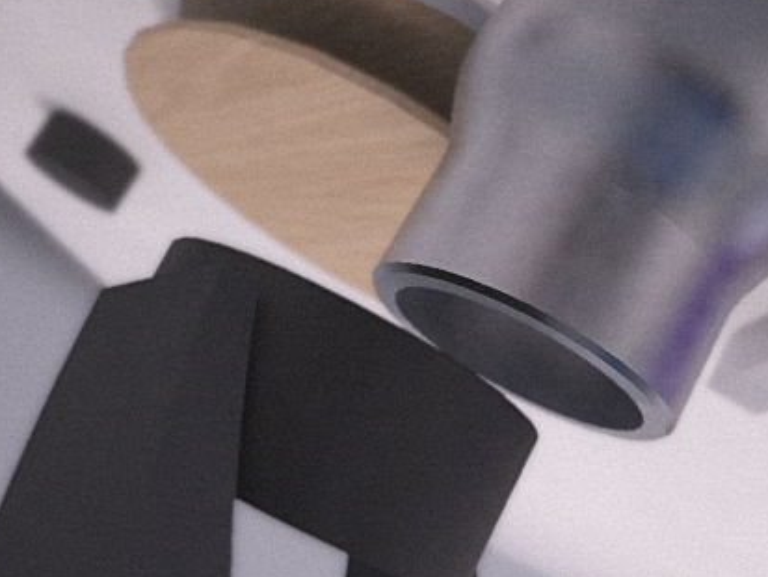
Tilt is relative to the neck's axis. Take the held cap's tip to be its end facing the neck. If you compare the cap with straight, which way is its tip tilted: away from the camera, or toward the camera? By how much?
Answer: Toward the camera, 2 degrees

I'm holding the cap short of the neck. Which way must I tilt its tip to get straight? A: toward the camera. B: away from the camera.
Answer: B

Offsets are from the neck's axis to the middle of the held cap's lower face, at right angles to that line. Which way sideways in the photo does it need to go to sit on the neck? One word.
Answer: right

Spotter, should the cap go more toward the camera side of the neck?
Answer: No
